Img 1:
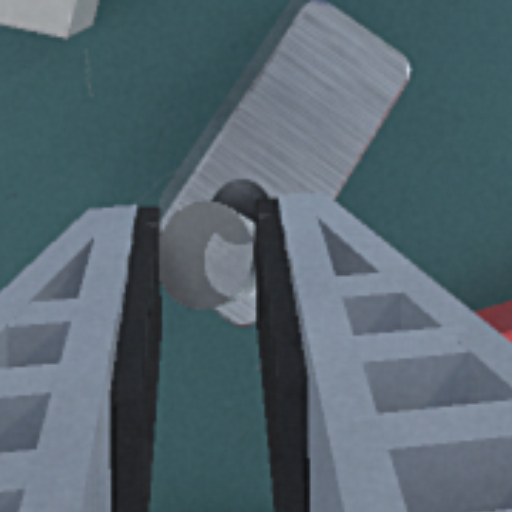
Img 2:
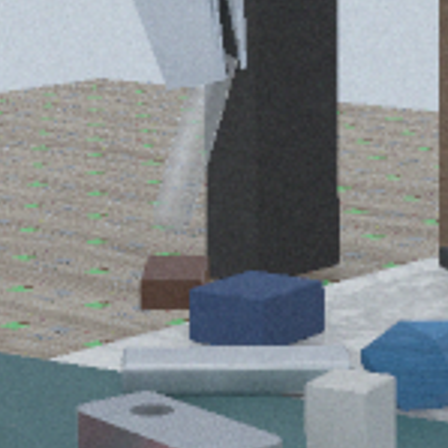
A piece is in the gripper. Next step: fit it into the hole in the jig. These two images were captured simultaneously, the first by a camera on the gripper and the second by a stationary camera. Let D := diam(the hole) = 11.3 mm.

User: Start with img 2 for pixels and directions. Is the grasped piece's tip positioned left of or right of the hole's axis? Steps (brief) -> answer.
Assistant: Tip at x=166, y=232, hole at x=152, y=410
Gap along the axis ≈ 45.5 mm
Pushed straight in, it lands at x=169, y=410
Its miss has a component of 17.6 px right
Scale that way ≈ 3.99 px/mm
Offset = 17.6 / 3.99 = 4.4 mm
Answer: right

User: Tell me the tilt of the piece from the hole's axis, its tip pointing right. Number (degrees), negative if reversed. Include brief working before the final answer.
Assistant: Tip at x=166, y=232
30 mm back along its center line: x=200, y=116
If it were straight, that would be at x=164, y=112
The difference has a component of 35.4 px right
At about 4.08 px/mm, that's 35.4 / 4.08 = 8.7 mm
Its back end leans asin(8.7 / 30) = 17° that way, so its tip points left
Answer: -17
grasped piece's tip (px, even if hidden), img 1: x=240, y=259
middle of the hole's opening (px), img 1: x=240, y=211
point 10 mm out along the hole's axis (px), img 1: x=241, y=226
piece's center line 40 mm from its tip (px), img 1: x=210, y=254
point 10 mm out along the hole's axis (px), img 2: x=151, y=371
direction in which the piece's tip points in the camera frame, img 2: [-0.27, 0.95, 0.15]
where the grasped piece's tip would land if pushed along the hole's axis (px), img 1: x=237, y=185
